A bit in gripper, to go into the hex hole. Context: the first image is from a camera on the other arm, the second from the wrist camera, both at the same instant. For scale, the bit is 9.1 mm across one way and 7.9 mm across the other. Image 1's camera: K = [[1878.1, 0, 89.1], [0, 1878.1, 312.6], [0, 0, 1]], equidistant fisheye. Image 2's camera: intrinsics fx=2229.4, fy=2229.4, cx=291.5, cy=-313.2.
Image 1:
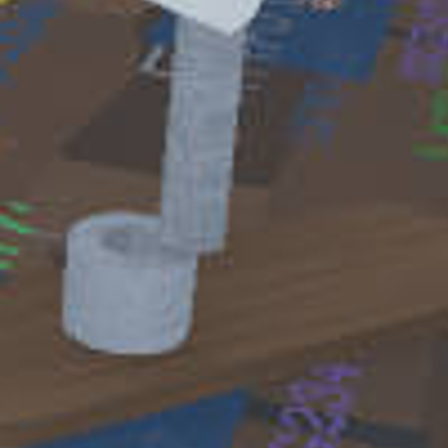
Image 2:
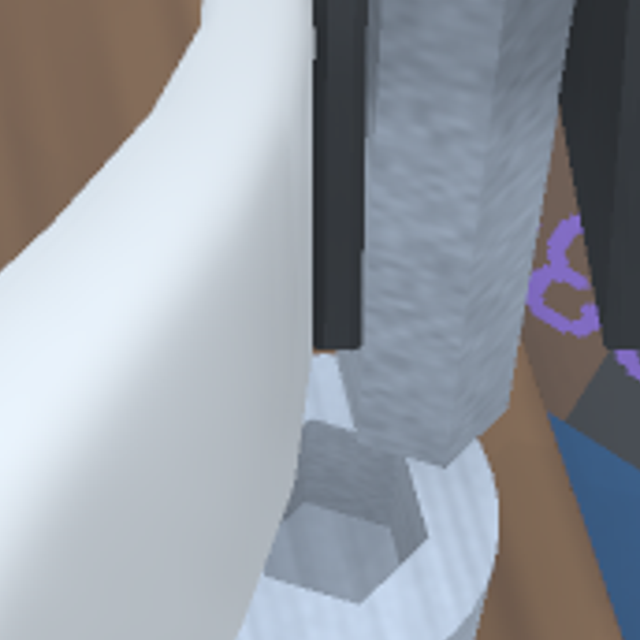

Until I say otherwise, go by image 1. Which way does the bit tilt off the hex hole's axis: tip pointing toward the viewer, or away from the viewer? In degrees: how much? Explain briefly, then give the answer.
Tip at (189, 242)
20 mm back along its center line: (204, 94)
If it were straight, that would be at (207, 96)
The difference has a component of 1.4 px away from the viewer
At about 2.94 px/mm, that's 1.4 / 2.94 = 0.5 mm
Its upper end leans asin(0.5 / 20) = 1° that way, so its tip points toward the viewer
=> 1 degree toward

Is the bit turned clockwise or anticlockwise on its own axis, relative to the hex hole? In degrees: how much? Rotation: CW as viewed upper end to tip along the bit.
1 degree clockwise

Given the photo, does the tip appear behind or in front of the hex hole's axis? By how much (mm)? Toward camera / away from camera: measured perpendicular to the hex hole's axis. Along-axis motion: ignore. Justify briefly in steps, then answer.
Image 1: tip at (189, 242), hex hole at (133, 241)
Image 2: tip at (420, 388), hex hole at (334, 509)
Let g be the gap along the axis, d the offset away from image 1's camera, and s the offset to the right in image 1
s ≈ 7.1 mm
In image 1 it looks 0.5 mm out along the axis: 0.9 g + 0.43 d - 0.01 s = 0.5
In image 2 it looks 3.8 mm across the axis (right is positive): -0.95 d + 0.3 s = 3.8
Solving: g = 1.5 mm, d = -1.8 mm
=> 1.8 mm in front
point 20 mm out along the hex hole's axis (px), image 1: (148, 95)
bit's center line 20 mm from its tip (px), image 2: (440, 198)
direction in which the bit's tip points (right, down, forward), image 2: [0.00, 0.66, 0.75]
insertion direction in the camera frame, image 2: [-0.03, 0.67, 0.74]
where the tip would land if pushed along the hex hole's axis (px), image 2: (418, 400)
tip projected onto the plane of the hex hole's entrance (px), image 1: (188, 253)

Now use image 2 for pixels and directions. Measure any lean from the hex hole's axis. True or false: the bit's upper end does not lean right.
true

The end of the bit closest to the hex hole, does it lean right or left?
It leans right.
